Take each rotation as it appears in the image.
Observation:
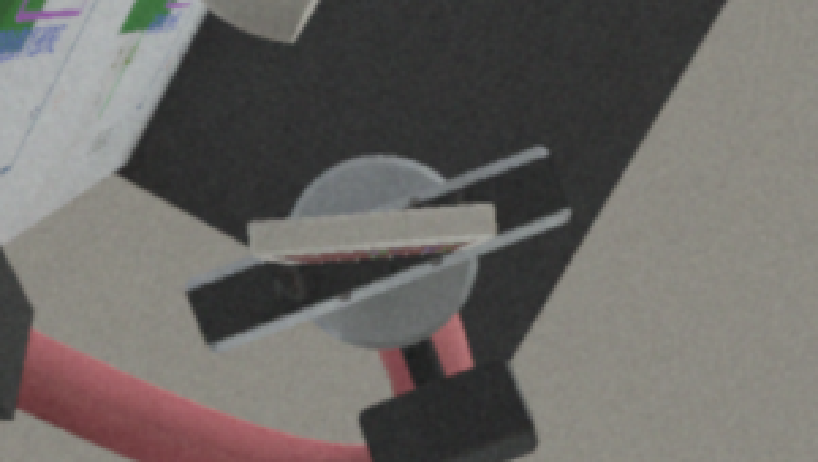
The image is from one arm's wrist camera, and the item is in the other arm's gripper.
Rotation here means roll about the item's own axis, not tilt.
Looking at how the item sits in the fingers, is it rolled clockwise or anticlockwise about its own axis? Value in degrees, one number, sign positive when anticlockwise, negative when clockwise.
-16
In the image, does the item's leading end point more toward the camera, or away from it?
Toward
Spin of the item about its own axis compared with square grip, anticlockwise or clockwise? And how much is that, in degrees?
Clockwise, 16°
